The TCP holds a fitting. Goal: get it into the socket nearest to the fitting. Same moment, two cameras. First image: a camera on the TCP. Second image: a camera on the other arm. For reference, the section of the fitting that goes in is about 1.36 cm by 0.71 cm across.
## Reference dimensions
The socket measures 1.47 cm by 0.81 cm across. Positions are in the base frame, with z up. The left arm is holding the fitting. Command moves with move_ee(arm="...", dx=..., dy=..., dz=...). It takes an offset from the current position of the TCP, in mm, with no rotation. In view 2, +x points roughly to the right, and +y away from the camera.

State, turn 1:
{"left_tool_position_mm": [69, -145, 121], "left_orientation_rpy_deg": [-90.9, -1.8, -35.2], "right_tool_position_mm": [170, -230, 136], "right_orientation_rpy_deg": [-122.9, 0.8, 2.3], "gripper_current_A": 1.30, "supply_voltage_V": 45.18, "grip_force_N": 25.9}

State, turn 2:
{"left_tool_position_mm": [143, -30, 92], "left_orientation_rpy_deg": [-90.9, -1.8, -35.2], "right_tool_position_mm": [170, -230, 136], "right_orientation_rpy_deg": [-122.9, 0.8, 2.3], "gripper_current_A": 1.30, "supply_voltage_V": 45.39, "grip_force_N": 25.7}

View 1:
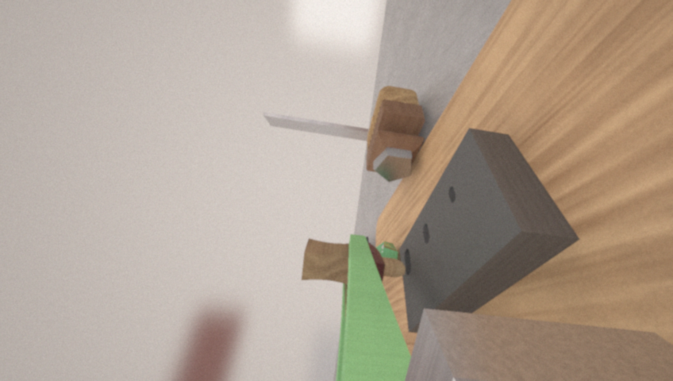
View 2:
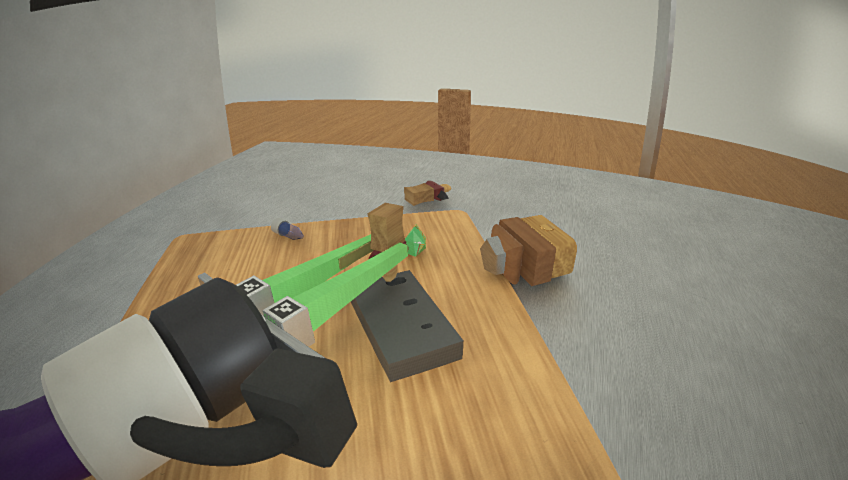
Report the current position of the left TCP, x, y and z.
[143, -30, 92]

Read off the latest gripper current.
1.30 A

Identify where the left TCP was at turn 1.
[69, -145, 121]
